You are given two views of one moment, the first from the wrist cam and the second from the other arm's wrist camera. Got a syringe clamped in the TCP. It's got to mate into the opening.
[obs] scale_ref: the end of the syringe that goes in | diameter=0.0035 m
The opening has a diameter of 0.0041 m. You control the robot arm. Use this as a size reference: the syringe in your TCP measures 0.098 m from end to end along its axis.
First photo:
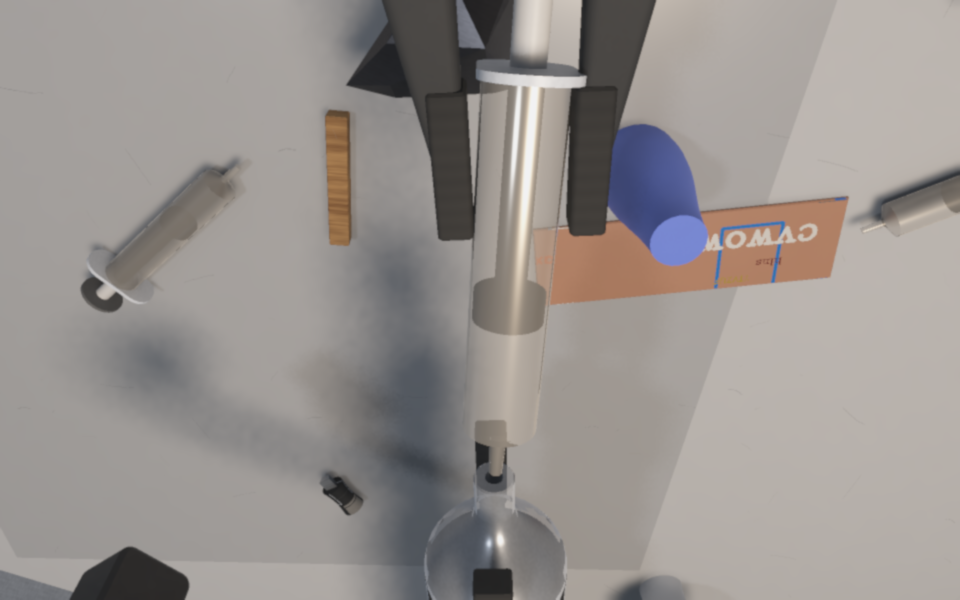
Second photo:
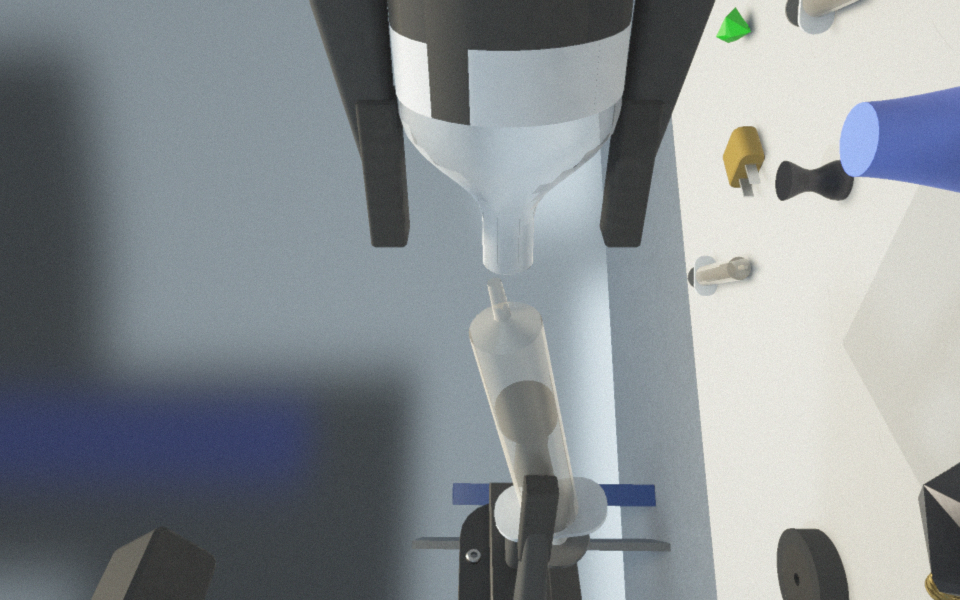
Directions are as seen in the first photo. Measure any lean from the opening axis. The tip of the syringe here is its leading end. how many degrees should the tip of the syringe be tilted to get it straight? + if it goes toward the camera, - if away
-11°
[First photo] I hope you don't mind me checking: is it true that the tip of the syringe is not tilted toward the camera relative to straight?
No
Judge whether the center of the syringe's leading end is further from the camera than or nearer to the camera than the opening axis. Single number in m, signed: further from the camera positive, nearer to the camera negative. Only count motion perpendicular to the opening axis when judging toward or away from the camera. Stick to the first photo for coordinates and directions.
-0.0026
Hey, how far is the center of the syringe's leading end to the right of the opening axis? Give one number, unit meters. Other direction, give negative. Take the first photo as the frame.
0.0003
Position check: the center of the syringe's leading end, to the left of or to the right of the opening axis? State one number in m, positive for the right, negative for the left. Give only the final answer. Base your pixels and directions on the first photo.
0.0003
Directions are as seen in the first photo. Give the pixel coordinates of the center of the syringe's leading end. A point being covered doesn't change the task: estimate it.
(495, 471)
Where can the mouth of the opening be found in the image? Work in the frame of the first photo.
(494, 476)
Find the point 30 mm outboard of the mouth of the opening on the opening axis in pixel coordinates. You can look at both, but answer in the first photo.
(492, 375)
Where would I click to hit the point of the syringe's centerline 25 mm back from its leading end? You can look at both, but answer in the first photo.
(503, 372)
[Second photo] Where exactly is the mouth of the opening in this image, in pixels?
(507, 262)
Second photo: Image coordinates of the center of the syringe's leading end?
(494, 282)
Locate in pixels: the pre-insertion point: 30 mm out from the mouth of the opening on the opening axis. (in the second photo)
(507, 378)
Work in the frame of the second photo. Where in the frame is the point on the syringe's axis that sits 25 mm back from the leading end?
(515, 368)
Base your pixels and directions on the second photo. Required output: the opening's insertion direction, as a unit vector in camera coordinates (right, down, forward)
[-0.02, -0.81, -0.59]
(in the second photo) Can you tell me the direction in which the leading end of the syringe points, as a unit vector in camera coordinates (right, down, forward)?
[-0.20, -0.74, -0.64]
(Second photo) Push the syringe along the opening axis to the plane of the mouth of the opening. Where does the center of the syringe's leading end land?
(494, 261)
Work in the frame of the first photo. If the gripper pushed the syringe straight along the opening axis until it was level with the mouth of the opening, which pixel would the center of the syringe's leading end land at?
(495, 486)
